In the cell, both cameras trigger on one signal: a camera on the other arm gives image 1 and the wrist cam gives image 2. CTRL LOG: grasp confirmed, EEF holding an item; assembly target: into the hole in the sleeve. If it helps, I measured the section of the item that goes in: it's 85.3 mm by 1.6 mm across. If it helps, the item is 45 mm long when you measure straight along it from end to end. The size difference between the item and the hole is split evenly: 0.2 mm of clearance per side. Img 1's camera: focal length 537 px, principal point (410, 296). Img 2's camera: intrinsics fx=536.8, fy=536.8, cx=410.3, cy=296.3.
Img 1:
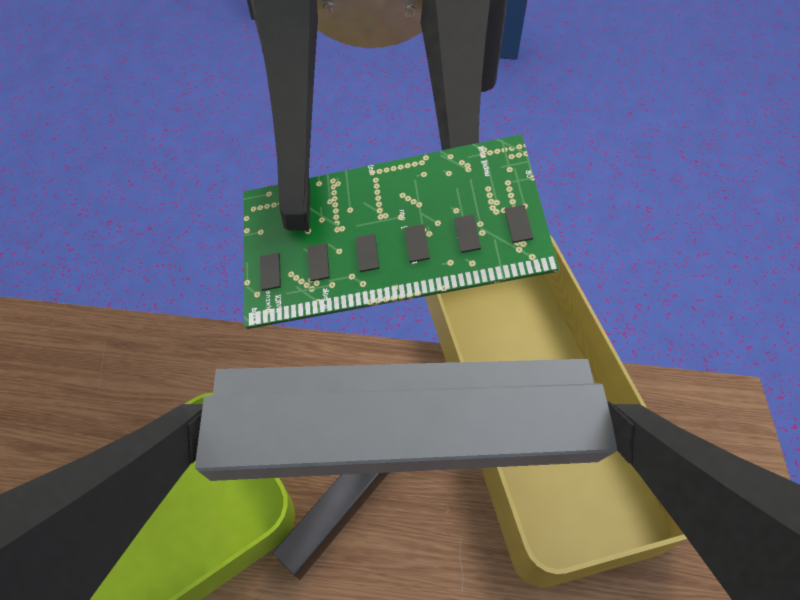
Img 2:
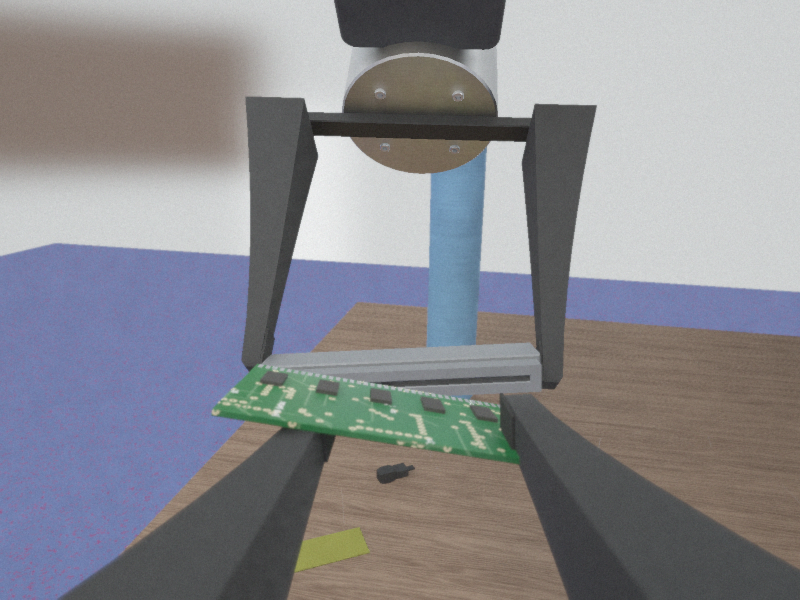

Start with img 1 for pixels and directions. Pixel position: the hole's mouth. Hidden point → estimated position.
(407, 370)

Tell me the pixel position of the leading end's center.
(398, 300)

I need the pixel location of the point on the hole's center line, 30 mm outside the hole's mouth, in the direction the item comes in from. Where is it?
(400, 271)

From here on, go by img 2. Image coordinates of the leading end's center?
(403, 390)

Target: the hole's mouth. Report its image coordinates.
(399, 384)

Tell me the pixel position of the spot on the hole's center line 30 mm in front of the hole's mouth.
(398, 419)

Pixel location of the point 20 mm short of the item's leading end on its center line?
(408, 410)

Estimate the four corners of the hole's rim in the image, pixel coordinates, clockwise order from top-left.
(274, 387), (524, 376), (524, 381), (275, 392)

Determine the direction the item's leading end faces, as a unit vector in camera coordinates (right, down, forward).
[-0.08, -0.08, 0.99]

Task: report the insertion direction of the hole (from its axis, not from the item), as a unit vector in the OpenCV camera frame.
[0.00, -0.16, 0.99]

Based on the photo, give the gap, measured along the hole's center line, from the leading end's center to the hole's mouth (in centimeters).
1.8 cm

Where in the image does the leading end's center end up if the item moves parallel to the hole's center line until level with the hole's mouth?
(403, 372)

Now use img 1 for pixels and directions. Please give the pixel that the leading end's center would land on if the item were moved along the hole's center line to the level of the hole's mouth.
(402, 364)

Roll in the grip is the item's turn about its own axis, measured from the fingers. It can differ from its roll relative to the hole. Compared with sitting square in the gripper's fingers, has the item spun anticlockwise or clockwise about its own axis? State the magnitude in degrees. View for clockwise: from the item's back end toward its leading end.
clockwise, 13°

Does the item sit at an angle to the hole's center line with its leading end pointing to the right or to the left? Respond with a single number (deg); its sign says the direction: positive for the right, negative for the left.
+4

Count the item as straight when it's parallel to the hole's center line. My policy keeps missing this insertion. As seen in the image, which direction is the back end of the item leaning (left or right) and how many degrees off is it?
Left, 4 degrees

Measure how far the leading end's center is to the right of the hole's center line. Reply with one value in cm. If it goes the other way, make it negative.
-0.1

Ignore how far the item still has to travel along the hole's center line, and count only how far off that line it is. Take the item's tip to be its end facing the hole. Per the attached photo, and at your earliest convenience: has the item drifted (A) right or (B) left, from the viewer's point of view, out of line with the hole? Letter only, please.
B

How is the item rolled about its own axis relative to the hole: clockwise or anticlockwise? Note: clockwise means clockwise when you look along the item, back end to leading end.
clockwise

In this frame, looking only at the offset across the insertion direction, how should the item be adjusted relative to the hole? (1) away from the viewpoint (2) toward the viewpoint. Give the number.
1

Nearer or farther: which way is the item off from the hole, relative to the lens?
Nearer

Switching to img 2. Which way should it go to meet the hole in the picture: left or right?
Left

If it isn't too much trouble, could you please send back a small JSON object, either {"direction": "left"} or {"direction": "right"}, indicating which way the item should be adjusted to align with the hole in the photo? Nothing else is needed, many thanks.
{"direction": "left"}
